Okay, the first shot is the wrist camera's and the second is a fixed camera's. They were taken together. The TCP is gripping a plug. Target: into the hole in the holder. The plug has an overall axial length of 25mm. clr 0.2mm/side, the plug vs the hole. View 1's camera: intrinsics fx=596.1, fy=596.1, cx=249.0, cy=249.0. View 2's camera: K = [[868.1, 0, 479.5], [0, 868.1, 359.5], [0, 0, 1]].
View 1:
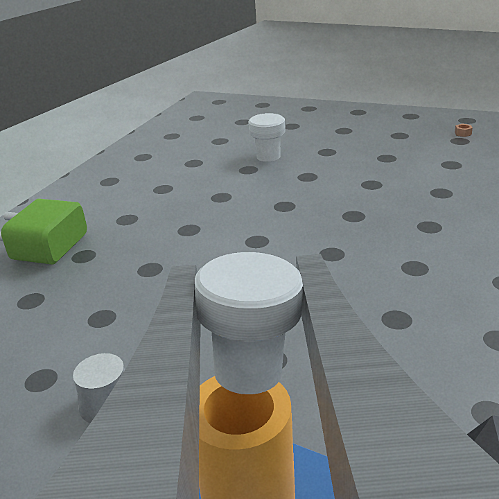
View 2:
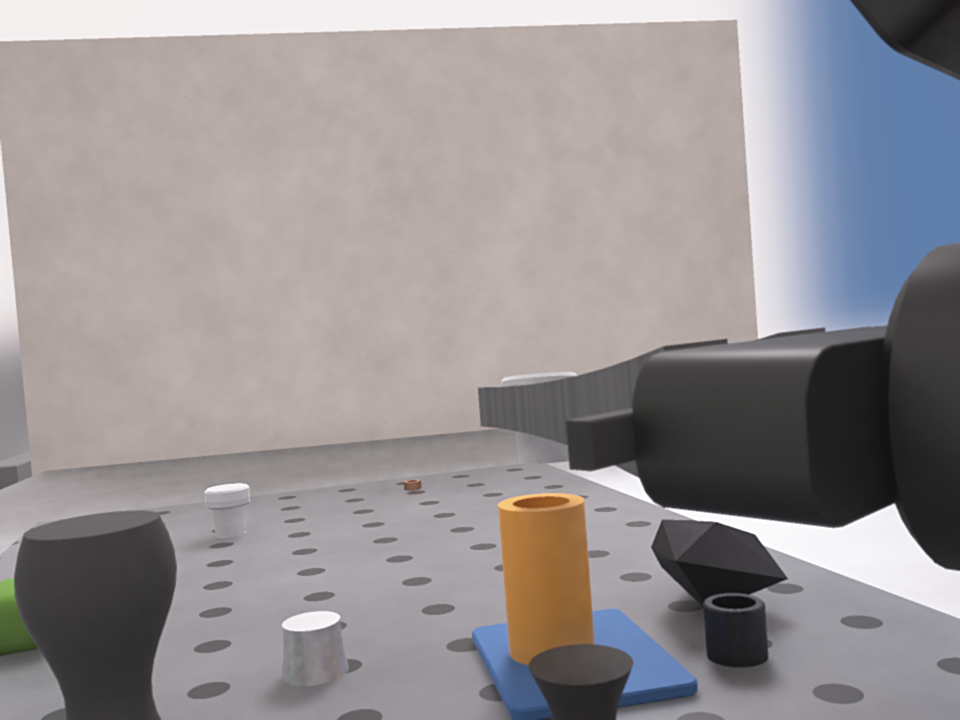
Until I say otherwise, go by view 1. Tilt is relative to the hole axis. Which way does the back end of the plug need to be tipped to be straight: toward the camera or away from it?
The back end needs to be tipped toward the camera.
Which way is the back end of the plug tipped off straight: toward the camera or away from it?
The back end is tipped away from the camera.
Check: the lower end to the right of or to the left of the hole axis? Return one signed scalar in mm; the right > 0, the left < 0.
2.9
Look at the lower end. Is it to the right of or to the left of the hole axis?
Right
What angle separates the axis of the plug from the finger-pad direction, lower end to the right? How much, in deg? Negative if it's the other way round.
-5
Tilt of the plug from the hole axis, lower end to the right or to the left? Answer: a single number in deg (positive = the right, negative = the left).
-5
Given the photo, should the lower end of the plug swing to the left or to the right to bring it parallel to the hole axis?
Right
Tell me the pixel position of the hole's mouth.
(238, 406)
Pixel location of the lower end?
(248, 371)
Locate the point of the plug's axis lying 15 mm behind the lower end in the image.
(248, 315)
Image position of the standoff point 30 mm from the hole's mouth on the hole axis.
(227, 304)
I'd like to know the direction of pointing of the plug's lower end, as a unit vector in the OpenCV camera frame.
[-0.01, 0.89, 0.45]
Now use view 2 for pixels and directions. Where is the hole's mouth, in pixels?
(541, 502)
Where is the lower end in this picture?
(545, 462)
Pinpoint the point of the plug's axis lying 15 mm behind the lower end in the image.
(541, 410)
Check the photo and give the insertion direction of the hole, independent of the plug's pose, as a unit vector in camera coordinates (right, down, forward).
[0.08, 1.00, 0.03]
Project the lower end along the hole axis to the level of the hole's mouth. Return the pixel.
(548, 500)
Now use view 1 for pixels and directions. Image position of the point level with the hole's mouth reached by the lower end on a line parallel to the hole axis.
(251, 406)
